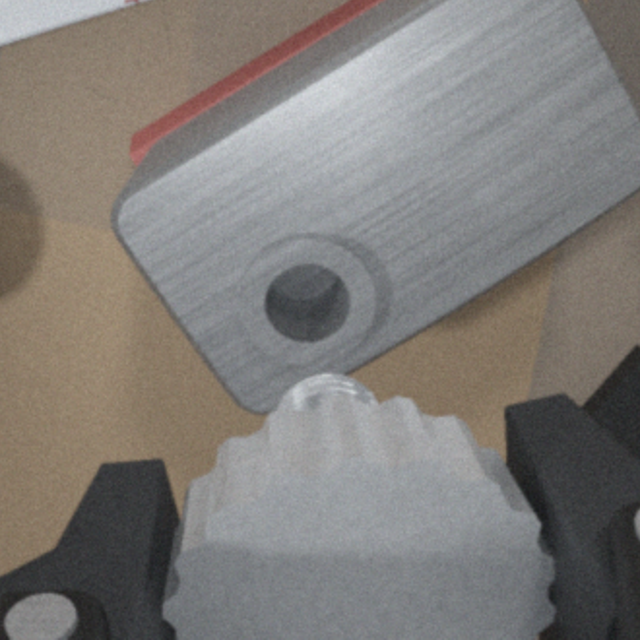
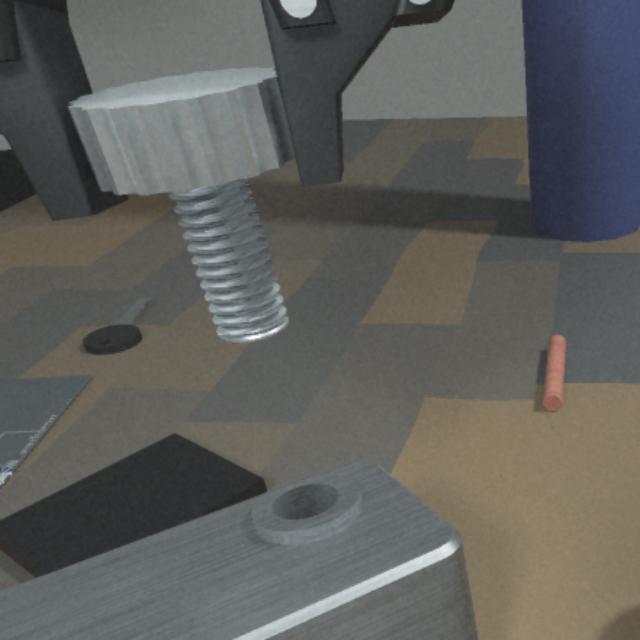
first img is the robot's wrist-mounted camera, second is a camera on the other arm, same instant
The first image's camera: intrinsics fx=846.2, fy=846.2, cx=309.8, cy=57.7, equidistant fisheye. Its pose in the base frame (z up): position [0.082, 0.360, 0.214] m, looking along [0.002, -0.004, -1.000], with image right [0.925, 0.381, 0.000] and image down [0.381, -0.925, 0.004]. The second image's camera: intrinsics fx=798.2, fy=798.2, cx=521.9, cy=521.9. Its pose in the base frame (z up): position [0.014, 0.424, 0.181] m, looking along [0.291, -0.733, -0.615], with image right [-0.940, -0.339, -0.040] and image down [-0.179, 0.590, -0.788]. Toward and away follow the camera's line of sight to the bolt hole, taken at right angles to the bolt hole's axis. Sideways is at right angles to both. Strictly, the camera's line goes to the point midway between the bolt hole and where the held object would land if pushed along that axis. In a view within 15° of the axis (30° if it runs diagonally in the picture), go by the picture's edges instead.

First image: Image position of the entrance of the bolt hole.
(307, 304)

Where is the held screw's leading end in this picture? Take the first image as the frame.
(327, 420)

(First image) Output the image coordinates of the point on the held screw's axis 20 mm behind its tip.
(345, 514)

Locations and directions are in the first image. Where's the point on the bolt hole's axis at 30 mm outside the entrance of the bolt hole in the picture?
(321, 400)

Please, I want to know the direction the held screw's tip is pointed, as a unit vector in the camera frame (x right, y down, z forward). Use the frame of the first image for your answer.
[-0.06, -0.02, 1.00]

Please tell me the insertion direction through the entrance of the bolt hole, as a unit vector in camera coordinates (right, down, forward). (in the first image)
[-0.05, -0.09, 0.99]

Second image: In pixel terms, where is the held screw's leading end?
(254, 329)

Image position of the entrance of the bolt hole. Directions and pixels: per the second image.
(305, 501)

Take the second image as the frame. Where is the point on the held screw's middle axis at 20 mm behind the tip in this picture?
(214, 203)

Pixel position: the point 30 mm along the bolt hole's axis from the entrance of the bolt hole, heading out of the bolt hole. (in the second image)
(261, 347)

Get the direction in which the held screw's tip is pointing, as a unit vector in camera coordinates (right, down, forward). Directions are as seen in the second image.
[0.10, 0.79, 0.60]

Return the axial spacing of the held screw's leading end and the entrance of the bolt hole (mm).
32.9

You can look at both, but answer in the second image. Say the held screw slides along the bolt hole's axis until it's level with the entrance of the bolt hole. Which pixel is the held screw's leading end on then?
(303, 498)

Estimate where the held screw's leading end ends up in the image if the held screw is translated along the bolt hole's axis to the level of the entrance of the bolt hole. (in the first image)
(311, 309)

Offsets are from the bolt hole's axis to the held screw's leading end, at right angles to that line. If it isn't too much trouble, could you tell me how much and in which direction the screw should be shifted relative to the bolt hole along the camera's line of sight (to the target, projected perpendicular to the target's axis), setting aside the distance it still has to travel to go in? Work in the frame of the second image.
1.0 mm toward the camera

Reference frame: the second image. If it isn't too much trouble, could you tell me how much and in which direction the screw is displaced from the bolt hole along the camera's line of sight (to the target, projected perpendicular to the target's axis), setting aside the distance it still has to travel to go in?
1.0 mm away from the camera

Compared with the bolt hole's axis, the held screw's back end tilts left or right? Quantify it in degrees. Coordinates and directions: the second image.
1.5° left

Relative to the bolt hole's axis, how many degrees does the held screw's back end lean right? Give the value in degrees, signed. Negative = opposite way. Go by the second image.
-1.5

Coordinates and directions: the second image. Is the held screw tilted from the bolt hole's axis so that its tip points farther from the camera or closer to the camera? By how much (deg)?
3.6° farther

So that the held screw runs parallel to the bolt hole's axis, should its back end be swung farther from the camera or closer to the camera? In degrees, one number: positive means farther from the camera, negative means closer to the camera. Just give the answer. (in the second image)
+3.6

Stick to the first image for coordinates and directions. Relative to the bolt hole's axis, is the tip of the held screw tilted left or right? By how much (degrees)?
0.7° left
